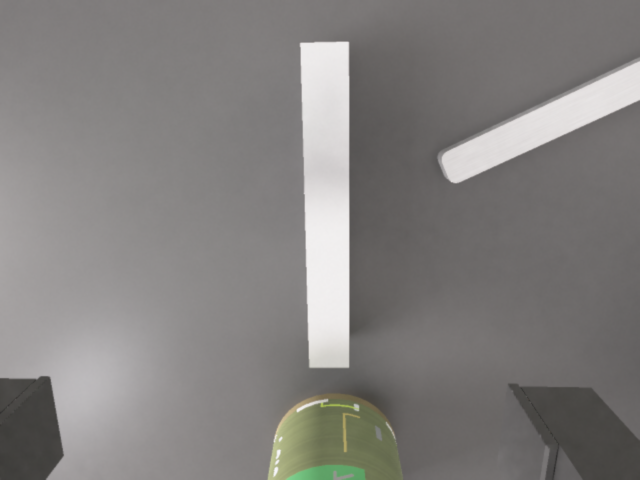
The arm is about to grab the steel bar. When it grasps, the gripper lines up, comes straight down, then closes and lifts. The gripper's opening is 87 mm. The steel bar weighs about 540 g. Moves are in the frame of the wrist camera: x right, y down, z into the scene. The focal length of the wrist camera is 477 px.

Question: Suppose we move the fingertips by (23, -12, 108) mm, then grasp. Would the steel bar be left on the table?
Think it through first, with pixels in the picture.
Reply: Open fingertips: (251, 294) and (458, 297)
Their height above the table: 32 mm
Way in: clear.
Between the pads: nothing. They close 3 mm short of it.
Answer: Yes
